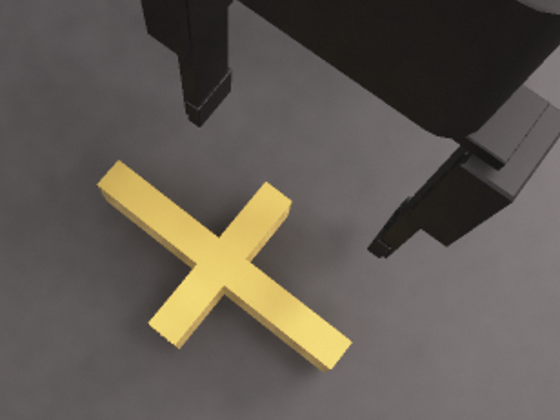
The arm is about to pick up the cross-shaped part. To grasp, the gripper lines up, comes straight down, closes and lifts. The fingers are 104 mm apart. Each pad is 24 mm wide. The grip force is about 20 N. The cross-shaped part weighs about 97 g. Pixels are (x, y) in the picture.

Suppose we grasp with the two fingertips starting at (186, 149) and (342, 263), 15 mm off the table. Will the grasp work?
Yes.
